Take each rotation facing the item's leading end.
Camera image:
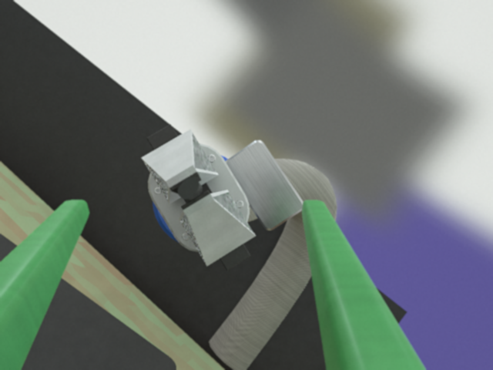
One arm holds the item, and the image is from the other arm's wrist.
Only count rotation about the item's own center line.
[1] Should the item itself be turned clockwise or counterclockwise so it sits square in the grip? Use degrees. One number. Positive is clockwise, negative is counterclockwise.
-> 19
